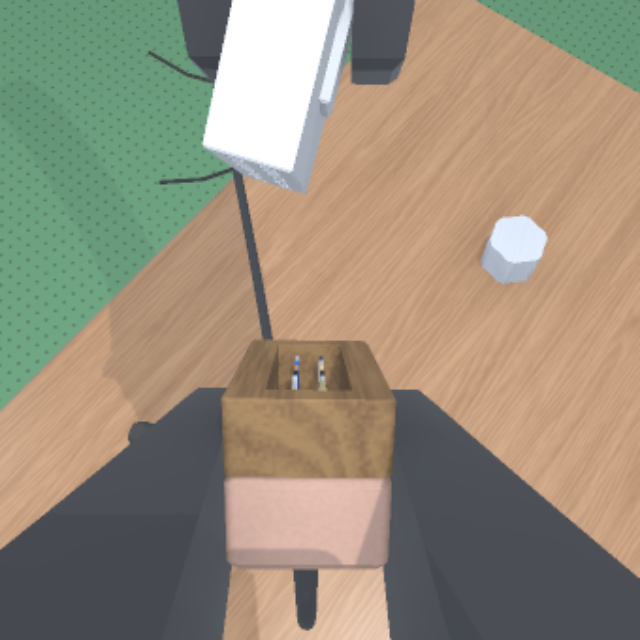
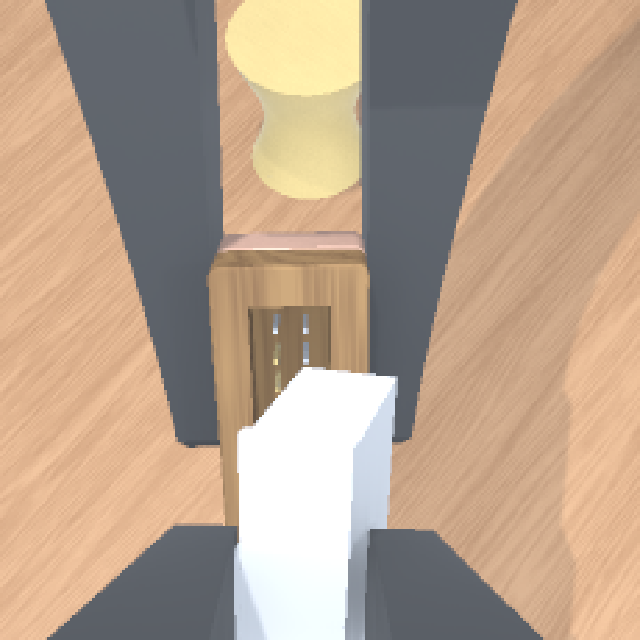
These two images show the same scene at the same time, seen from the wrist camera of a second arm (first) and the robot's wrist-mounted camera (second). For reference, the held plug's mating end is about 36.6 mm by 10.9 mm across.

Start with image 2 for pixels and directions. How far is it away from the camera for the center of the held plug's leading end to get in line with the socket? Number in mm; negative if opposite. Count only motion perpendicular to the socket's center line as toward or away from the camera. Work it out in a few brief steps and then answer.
Image 2: leading end at (344, 516), socket at (293, 435)
Image 1: leading end at (263, 175), socket at (309, 363)
Let g be the gap along the axis, d the offset away from image 2's camera, and s the offset to the right in image 2
s ≈ 6.8 mm
In image 2 it looks 9.5 mm out along the axis: 0.37 g + 0.93 d - 0.06 s = 9.5
In image 1 it looks 26.7 mm out along the axis: 0.98 g + 0.19 d = 26.7
Solving: g = 27.3 mm, d = -0.2 mm
=> 0.2
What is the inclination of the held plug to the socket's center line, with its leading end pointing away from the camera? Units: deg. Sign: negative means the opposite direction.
-1
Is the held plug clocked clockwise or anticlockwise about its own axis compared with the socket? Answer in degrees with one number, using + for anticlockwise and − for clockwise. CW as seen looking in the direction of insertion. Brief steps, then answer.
Across its leading end, its midline runs from (301, 510) to (387, 522)
Matched to the socket, that would run from (301, 512) to (387, 520)
So it's rolled about 2° clockwise
=> -2
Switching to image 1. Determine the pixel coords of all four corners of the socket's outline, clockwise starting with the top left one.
(278, 344), (340, 344), (352, 390), (265, 389)
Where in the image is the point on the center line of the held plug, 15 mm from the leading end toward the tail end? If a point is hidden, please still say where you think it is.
(290, 61)
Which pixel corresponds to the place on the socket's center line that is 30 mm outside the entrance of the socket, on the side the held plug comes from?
(311, 154)
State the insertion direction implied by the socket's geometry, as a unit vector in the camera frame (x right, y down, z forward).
[-0.01, 0.95, 0.31]
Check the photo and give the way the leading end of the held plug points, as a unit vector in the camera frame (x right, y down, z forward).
[-0.27, 0.92, 0.29]
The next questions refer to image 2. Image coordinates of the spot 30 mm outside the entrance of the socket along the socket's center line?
(288, 527)
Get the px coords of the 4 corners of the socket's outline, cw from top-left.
(247, 307), (330, 305), (332, 547), (260, 548)
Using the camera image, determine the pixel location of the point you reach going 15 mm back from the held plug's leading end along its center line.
(312, 574)
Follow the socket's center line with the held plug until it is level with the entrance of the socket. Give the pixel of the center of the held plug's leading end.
(339, 434)
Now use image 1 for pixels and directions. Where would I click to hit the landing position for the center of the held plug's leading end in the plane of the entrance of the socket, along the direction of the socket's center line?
(265, 363)
